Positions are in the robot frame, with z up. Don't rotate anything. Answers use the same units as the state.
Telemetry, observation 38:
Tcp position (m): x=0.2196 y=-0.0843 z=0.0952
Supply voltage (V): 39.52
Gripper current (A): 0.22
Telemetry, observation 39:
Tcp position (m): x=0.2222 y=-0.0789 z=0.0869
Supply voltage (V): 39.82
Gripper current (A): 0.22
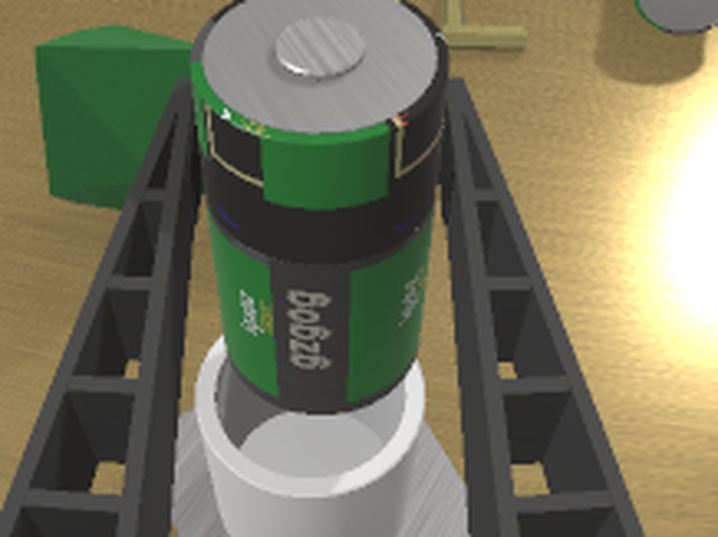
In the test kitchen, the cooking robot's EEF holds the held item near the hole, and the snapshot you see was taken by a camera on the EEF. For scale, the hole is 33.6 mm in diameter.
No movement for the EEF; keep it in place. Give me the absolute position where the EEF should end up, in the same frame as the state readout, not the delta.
x=0.2222 y=-0.0789 z=0.0869
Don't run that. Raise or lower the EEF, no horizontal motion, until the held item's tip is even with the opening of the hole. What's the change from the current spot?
x=0.0000 y=0.0000 z=-0.0120
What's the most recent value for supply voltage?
39.82 V
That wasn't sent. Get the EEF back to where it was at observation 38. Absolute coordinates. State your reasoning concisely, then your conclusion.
Now at x=0.2222 y=-0.0789 z=0.0869
Move by x=-0.0026 y=-0.0054 z=0.0083
x: 0.2222 - 0.0026 = 0.2196
y: -0.0789 - 0.0054 = -0.0843
z: 0.0869 + 0.0083 = 0.0952
Final answer: x=0.2196 y=-0.0843 z=0.0952
